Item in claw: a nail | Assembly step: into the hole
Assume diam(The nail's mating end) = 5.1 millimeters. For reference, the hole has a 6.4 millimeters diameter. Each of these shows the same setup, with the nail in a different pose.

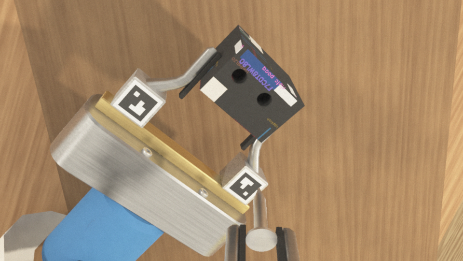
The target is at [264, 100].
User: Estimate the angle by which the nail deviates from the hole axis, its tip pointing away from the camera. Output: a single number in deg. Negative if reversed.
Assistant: 1
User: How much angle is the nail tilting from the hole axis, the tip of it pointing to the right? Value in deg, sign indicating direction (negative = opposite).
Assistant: 4

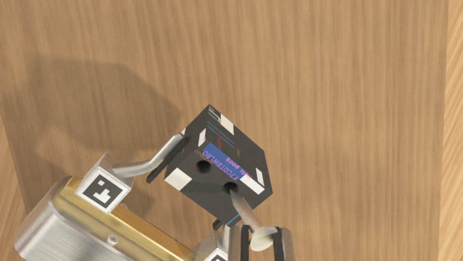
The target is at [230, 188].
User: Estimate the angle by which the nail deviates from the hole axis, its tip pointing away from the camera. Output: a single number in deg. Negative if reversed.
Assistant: -6
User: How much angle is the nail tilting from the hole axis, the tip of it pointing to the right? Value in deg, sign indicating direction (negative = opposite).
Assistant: -24
